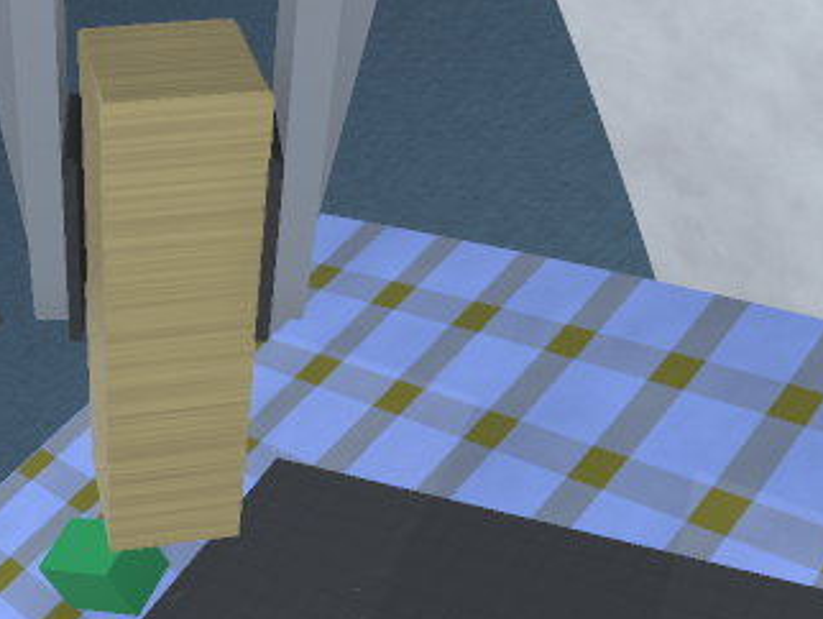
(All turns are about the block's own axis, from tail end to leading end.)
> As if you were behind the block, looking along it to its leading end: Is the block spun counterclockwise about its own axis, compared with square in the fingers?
yes
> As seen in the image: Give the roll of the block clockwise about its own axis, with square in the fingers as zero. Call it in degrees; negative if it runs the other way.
-9
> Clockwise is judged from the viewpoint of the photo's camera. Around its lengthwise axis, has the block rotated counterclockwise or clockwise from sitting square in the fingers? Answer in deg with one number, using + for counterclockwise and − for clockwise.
9
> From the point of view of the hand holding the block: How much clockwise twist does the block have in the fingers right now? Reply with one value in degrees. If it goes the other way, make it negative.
-9
